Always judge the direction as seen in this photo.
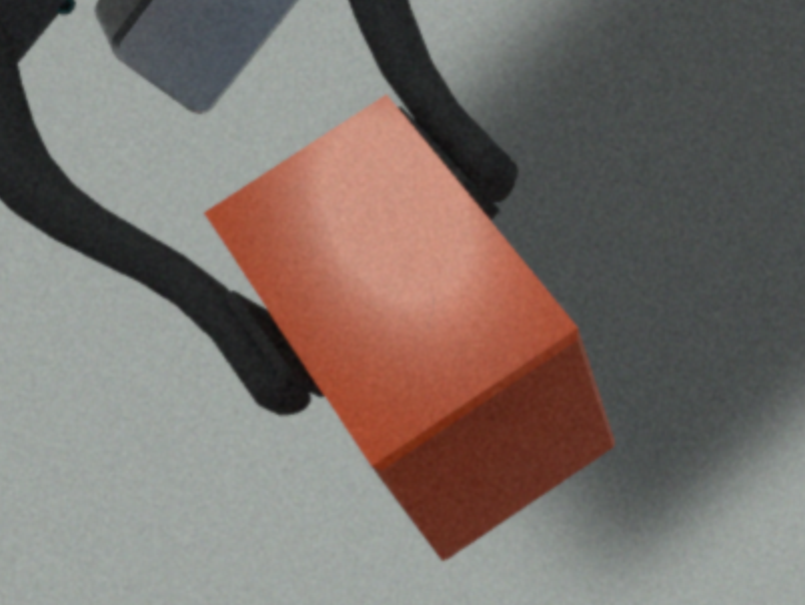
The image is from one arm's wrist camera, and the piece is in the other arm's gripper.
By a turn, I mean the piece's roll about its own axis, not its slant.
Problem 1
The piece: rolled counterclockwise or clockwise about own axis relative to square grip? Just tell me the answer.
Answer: clockwise

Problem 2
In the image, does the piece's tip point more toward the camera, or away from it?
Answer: toward

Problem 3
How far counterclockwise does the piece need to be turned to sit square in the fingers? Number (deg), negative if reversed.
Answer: 17.1
